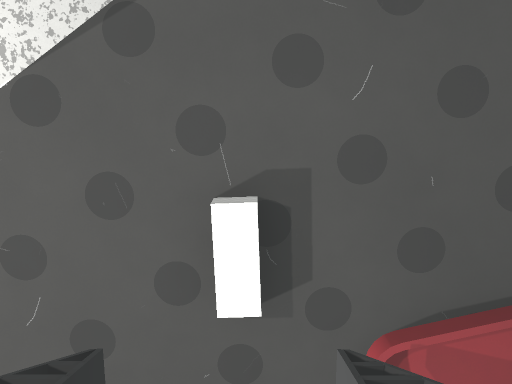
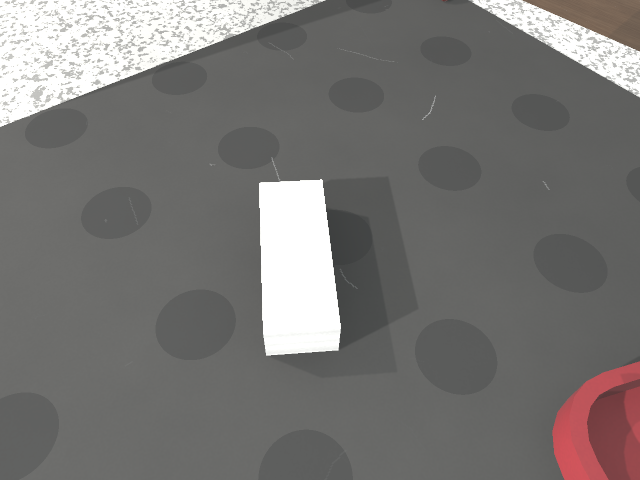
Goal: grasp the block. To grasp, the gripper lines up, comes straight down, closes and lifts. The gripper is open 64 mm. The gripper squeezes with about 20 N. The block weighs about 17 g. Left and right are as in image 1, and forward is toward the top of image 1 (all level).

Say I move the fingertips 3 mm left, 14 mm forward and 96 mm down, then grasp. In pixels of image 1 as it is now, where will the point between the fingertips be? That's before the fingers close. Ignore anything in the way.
(230, 226)

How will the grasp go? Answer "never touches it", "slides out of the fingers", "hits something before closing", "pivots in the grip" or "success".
success
